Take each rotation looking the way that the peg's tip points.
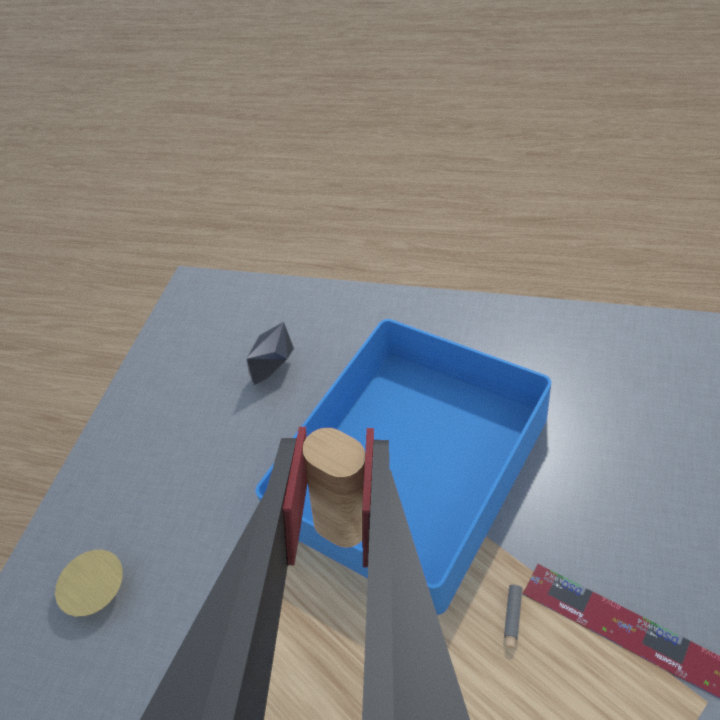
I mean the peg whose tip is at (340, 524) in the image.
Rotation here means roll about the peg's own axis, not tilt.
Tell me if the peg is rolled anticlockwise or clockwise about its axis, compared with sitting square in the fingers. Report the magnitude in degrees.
clockwise, 31°

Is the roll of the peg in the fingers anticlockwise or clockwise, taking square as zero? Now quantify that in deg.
clockwise, 31°
